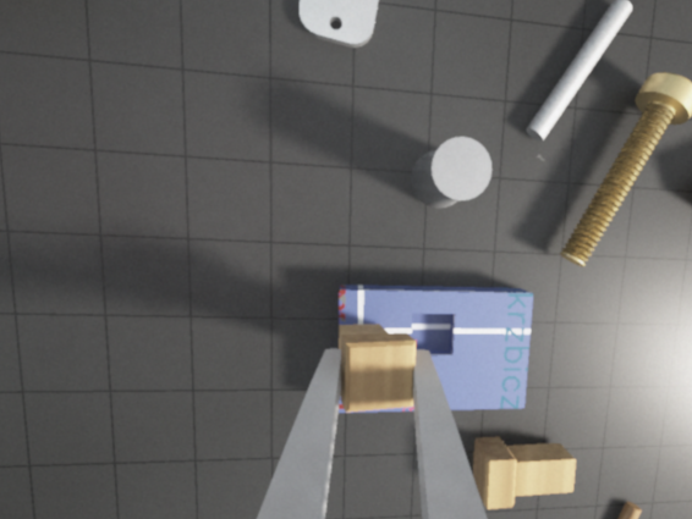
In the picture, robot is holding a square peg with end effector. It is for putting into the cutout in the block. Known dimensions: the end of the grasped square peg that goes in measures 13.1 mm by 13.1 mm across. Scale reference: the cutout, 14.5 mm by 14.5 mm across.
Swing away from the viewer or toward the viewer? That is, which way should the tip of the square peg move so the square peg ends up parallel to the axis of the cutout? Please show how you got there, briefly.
Tip at (358, 343)
30 mm back along its center line: (377, 371)
If it were straight, that would be at (360, 372)
The difference has a component of 6.3 px away from the viewer
At about 3.59 px/mm, that's 6.3 / 3.59 = 1.8 mm
Its back end leans asin(1.8 / 30) = 3° that way, so its tip points toward the viewer
=> Away
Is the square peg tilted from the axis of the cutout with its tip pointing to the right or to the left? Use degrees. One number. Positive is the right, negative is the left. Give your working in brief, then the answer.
Tip at (358, 343)
30 mm back along its center line: (377, 371)
If it were straight, that would be at (360, 372)
The difference has a component of 15.8 px to the right
At about 3.79 px/mm, that's 15.8 / 3.79 = 4.2 mm
Its back end leans asin(4.2 / 30) = 8° that way, so its tip points to the left
=> -8
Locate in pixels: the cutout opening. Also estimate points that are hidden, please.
(433, 334)
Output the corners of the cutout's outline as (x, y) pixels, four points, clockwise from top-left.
(412, 313), (455, 313), (453, 355), (410, 355)
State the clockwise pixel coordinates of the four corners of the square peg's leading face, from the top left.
(340, 326), (377, 325), (376, 360), (340, 362)
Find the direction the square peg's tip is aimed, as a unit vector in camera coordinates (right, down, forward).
[-0.31, -0.17, 0.94]
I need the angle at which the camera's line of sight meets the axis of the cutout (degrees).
17
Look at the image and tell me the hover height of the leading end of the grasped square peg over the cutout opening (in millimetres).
1.1
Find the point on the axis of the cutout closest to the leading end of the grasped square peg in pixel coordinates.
(433, 335)
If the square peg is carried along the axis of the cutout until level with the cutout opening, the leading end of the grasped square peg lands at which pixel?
(358, 342)
